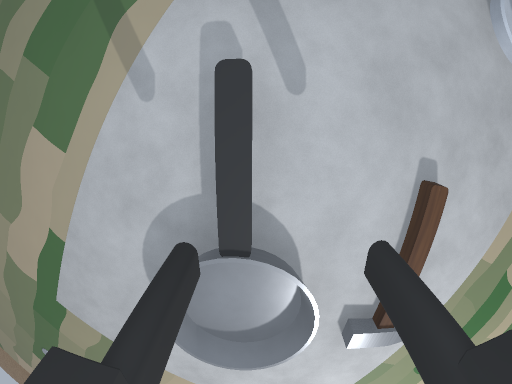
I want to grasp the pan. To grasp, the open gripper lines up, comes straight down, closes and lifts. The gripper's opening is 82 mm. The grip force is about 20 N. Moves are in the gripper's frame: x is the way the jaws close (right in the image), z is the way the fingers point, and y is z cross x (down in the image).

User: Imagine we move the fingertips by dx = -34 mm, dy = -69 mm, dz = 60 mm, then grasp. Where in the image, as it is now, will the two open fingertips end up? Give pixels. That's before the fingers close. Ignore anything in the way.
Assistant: (166, 120) and (290, 116)

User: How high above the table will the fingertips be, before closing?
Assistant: 16 mm

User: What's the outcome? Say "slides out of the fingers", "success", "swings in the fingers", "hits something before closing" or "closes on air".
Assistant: swings in the fingers

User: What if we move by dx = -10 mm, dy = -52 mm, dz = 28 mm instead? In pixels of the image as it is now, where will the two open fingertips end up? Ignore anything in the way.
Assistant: (187, 148) and (340, 147)

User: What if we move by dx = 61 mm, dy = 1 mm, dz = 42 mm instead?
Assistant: (311, 229) and (419, 224)

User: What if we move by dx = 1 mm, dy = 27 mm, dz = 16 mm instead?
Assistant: (212, 287) and (350, 285)

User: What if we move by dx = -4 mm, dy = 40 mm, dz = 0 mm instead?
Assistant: (201, 320) and (345, 318)
